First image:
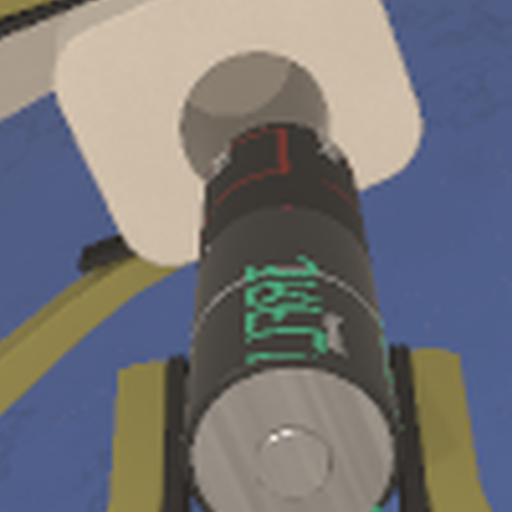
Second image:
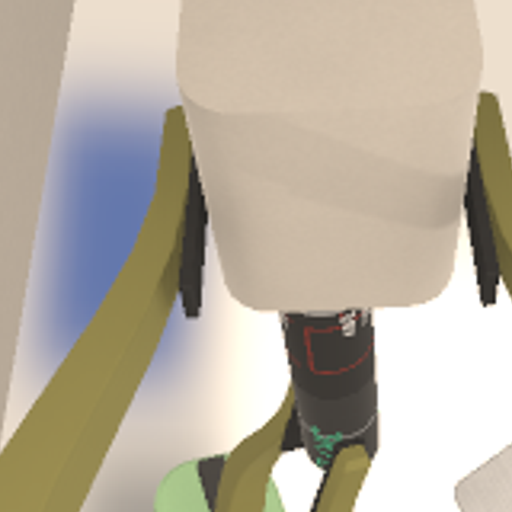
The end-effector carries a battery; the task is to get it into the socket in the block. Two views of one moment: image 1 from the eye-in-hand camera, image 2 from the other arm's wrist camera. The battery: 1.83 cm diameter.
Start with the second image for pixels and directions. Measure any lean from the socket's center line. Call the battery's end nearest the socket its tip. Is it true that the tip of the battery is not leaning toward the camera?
Yes

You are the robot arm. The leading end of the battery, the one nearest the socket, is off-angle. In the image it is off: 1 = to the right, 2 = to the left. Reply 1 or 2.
2

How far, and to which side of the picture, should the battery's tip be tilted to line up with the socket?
1.7° to the right
